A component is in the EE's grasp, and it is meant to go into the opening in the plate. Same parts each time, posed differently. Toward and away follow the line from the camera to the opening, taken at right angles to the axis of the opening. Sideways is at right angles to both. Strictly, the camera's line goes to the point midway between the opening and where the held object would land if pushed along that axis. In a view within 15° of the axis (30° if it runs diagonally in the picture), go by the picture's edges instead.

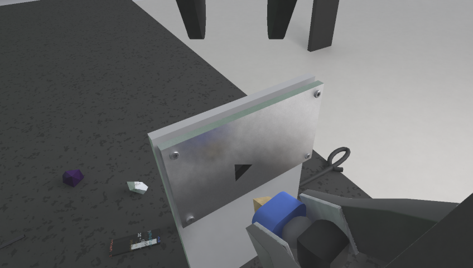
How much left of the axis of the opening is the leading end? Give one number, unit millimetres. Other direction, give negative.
5.3
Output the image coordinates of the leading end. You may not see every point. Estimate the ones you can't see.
(258, 203)
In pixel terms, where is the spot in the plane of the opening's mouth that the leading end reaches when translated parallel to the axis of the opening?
(233, 174)
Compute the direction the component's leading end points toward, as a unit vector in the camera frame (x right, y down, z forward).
[-0.64, -0.33, 0.70]
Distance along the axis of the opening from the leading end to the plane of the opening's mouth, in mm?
26.5 mm

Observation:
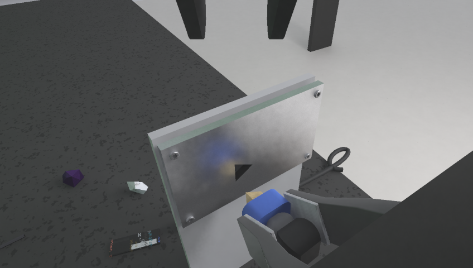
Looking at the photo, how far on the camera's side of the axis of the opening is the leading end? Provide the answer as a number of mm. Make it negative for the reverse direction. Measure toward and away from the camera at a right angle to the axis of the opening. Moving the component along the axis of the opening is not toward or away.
-12.1
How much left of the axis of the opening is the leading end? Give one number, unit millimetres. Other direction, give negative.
6.5
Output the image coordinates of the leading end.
(250, 196)
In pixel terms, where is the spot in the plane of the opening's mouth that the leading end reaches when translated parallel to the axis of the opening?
(240, 185)
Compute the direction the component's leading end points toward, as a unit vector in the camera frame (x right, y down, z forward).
[-0.56, -0.44, 0.70]
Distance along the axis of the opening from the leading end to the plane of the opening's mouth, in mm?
11.3 mm

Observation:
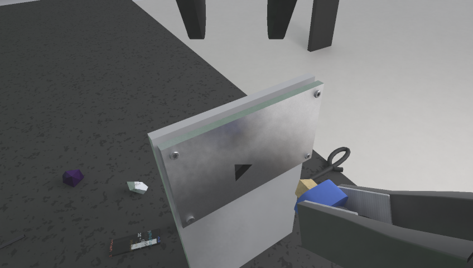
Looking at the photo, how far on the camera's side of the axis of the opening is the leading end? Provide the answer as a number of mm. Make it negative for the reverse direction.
-11.1
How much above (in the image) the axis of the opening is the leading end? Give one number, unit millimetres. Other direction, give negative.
19.7
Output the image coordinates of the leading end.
(301, 183)
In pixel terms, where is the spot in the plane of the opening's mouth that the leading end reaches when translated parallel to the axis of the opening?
(269, 155)
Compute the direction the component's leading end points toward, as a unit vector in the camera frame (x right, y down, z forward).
[-0.54, -0.59, 0.60]
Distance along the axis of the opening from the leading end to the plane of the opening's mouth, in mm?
30.0 mm

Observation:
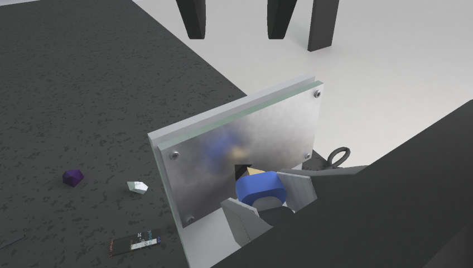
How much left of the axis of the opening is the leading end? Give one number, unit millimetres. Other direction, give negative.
-3.9
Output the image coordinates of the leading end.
(252, 173)
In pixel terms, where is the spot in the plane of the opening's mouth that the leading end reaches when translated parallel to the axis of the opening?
(246, 167)
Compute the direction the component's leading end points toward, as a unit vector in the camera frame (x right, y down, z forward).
[-0.23, -0.59, 0.77]
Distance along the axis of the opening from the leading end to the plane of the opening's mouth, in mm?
6.6 mm

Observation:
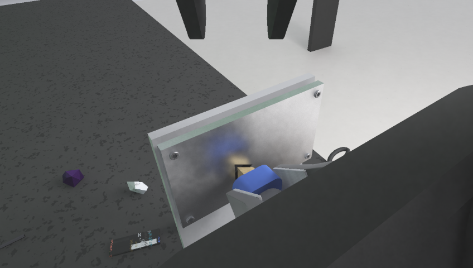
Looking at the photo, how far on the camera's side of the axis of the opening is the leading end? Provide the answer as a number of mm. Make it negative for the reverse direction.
0.0
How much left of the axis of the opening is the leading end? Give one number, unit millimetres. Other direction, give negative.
0.0
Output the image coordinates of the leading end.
(242, 171)
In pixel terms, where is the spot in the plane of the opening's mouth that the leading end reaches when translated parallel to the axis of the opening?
(241, 170)
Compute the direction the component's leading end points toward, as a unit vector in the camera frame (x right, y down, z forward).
[-0.54, -0.51, 0.67]
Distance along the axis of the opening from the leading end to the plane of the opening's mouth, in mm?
1.8 mm

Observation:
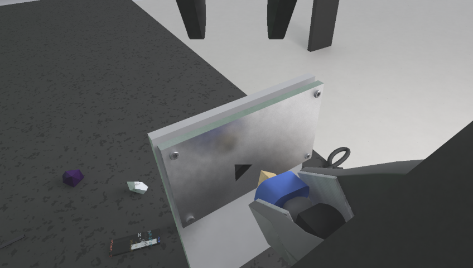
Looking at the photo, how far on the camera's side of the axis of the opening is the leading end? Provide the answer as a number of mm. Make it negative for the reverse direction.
5.8
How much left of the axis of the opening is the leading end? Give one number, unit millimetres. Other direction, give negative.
-7.1
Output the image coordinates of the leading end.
(264, 177)
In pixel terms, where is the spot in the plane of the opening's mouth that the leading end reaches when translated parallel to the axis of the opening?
(245, 158)
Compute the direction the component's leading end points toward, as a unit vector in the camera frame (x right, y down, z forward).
[-0.54, -0.51, 0.67]
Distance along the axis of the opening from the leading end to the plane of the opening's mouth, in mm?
18.9 mm

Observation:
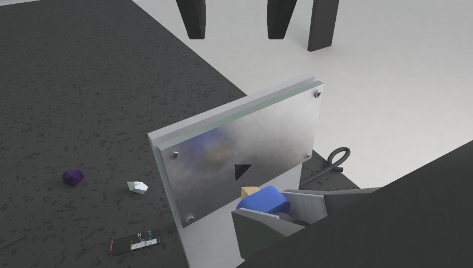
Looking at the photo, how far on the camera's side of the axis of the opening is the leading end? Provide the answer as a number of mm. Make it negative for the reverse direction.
4.1
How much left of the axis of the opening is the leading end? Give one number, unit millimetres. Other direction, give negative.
6.2
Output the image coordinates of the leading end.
(246, 192)
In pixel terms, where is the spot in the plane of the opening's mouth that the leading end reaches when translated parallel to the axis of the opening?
(230, 174)
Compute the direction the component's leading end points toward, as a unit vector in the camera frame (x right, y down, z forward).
[-0.54, -0.51, 0.67]
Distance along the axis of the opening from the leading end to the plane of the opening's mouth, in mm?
16.8 mm

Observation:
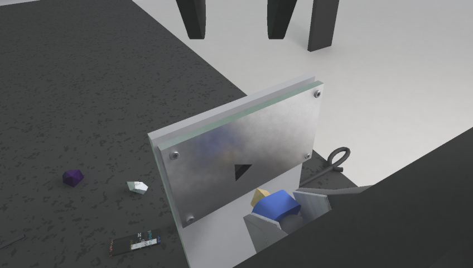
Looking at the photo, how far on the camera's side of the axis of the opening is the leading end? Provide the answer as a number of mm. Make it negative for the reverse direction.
-5.5
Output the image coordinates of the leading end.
(257, 194)
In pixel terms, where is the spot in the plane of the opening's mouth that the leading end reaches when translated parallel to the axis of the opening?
(241, 176)
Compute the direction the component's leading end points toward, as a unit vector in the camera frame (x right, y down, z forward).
[-0.61, -0.54, 0.58]
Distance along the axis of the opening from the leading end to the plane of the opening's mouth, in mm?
17.2 mm
